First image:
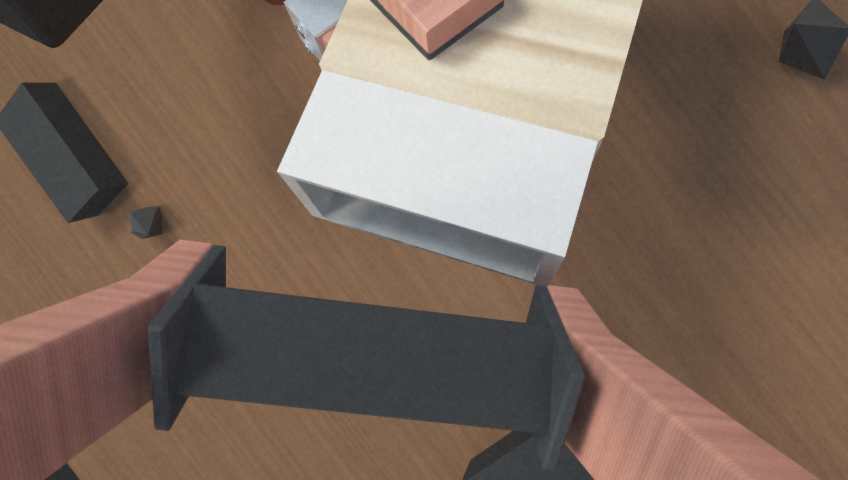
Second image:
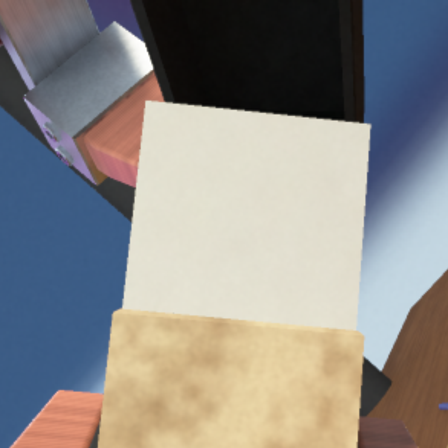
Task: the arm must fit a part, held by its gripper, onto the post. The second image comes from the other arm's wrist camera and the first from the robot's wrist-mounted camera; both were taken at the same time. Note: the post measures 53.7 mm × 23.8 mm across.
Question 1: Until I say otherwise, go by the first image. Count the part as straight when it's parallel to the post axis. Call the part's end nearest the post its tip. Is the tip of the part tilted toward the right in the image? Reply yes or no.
no
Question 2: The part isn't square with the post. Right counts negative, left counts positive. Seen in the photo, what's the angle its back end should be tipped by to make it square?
13.0°
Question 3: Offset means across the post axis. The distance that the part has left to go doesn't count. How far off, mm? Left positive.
2 mm
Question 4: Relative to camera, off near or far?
Near
